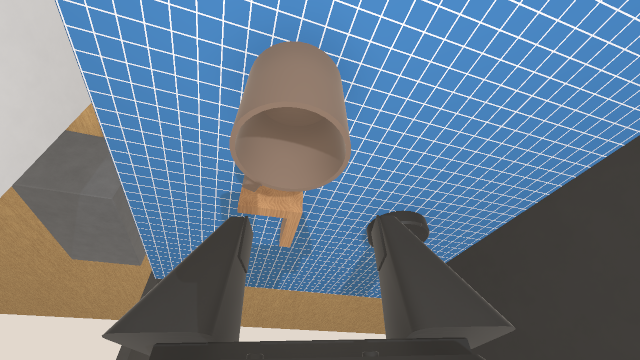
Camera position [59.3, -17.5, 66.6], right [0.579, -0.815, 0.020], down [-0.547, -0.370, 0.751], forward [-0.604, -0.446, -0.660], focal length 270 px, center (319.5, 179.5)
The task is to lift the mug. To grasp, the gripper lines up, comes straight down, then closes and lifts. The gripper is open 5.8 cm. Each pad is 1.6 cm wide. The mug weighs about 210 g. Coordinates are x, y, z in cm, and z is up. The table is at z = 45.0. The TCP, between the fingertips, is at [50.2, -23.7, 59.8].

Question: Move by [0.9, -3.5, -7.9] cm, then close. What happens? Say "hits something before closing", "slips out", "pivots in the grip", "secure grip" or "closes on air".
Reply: secure grip

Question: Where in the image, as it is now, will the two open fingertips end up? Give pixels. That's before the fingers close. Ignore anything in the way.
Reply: [319, 136] and [401, 136]

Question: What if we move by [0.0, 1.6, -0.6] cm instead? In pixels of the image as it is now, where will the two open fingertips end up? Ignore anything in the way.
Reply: [220, 203] and [346, 202]

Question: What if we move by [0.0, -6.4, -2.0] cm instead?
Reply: [351, 227] and [443, 226]

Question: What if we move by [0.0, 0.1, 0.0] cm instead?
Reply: [248, 224] and [371, 223]

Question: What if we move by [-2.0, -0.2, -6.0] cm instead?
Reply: [254, 161] and [341, 161]
